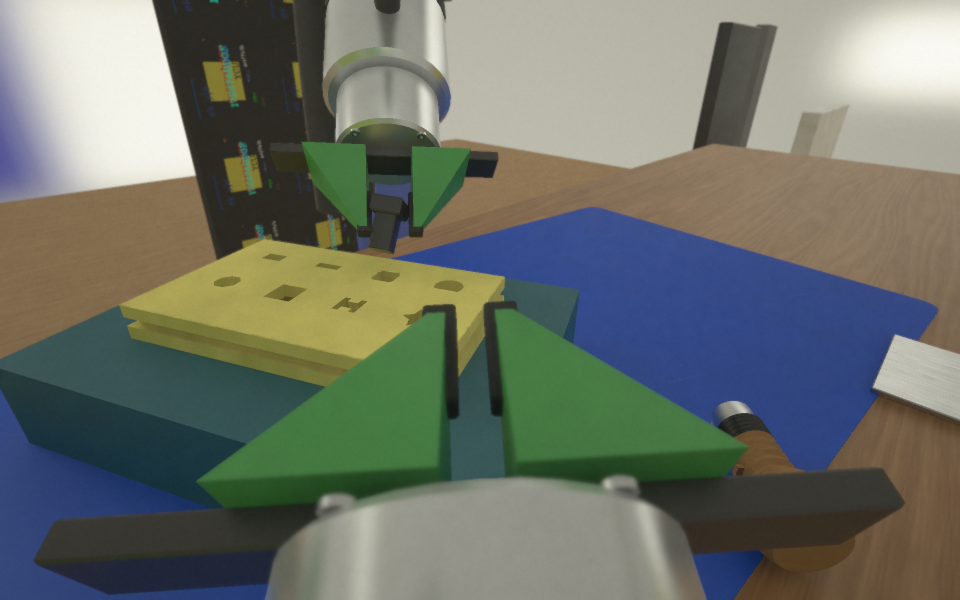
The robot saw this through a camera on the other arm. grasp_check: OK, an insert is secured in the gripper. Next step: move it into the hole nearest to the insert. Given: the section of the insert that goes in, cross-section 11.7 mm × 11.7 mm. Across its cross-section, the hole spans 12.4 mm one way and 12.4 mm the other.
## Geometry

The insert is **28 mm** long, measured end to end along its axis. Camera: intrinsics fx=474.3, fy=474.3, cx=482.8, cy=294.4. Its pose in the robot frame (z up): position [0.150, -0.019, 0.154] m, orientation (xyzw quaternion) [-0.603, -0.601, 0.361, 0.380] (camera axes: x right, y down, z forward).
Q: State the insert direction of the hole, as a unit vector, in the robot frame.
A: [0.00, 0.00, -1.00]
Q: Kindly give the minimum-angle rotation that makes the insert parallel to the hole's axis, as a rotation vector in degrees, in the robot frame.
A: [11, 31, 0]
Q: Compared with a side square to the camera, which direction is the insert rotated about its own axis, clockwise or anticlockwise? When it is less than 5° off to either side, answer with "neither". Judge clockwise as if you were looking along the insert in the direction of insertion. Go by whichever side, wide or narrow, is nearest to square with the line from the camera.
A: clockwise
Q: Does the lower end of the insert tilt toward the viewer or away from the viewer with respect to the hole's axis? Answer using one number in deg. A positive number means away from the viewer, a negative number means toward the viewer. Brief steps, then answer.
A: If it were straight, the insert would be seen about 69° from end-on
It's seen about 98° from end-on
Its tail end leans 98 - 69 = 29° away from the viewer, so its lower end points toward the viewer
Answer: -29
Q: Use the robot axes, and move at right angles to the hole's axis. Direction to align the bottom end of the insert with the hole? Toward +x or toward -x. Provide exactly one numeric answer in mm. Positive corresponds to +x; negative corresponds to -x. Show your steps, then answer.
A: Move to the right ≈ 1.7 mm, along [-0.20, 0.98, 0.00]
Move away from the viewer ≈ 0.8 mm, along [-0.98, -0.20, 0.00]
x: 1.7 × -0.2 + 0.8 × -0.98 = -1.1 mm
Answer: -1.1
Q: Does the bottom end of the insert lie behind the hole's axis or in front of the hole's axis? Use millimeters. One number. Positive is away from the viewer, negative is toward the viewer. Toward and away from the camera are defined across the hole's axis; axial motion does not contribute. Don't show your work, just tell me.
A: -0.8
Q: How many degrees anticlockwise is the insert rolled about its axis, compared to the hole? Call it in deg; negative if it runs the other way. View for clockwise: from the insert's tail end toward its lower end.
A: 11
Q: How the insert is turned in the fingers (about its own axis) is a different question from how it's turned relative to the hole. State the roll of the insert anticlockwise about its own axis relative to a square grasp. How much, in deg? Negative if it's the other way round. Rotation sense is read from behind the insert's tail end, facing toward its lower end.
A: -15
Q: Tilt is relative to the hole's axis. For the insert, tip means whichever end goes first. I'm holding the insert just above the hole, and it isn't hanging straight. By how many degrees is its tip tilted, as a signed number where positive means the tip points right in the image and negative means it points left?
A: -16°
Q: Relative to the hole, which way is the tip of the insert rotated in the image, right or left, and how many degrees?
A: Left, 16 degrees
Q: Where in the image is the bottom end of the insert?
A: [381, 250]
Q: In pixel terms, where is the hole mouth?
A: [386, 275]
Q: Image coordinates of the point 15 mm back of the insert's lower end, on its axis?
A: [386, 223]
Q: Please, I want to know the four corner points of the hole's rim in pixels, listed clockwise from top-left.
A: [370, 278], [381, 270], [401, 273], [390, 282]
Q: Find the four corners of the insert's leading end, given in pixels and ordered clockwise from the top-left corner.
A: [367, 246], [388, 250], [393, 254], [374, 251]
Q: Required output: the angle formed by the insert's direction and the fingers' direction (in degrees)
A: 22
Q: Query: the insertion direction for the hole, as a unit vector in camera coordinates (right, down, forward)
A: [-0.02, 0.89, 0.45]
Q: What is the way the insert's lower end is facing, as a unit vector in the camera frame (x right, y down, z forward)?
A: [-0.19, 0.98, -0.09]
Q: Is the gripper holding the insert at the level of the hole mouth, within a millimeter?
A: no
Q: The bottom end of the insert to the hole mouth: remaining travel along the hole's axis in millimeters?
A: 15.0 mm
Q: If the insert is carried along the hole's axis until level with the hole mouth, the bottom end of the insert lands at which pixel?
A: [383, 276]
